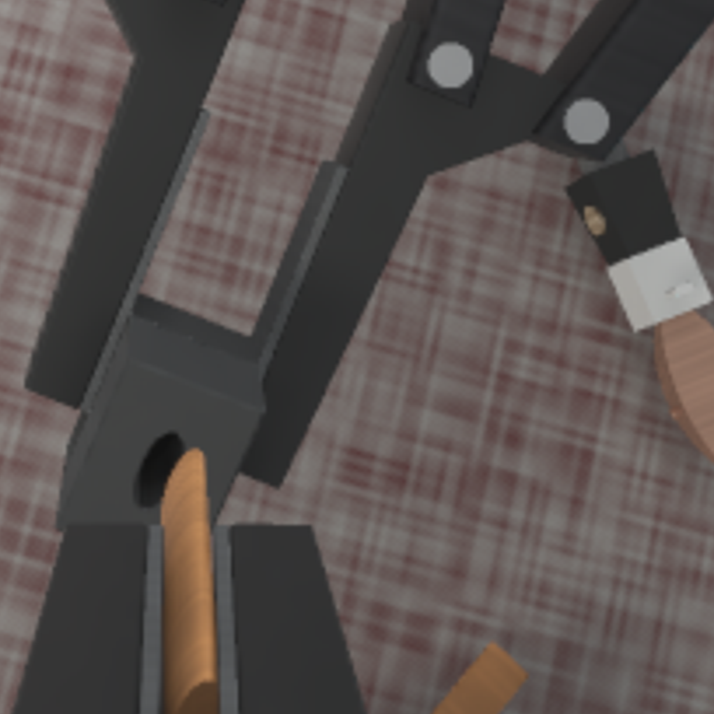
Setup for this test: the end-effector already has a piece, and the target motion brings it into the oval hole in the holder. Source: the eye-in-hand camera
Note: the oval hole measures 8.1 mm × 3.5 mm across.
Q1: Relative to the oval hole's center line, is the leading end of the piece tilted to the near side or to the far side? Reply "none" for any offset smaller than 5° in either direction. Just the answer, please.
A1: none
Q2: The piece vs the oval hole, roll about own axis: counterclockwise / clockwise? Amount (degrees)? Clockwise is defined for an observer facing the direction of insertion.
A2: Counterclockwise, 4°
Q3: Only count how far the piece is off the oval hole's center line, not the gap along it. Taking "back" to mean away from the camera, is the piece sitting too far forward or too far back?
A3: too far forward
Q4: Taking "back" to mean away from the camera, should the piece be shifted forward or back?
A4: back
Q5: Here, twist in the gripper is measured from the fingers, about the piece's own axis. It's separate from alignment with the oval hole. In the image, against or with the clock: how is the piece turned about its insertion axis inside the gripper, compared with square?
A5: with the clock
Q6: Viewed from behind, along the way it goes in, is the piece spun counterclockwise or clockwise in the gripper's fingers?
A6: clockwise
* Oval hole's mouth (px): (159, 471)
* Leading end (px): (183, 490)
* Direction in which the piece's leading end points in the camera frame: [0.00, -0.22, 0.97]
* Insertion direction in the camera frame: [0.01, -0.19, 0.98]
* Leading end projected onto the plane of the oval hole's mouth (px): (181, 380)
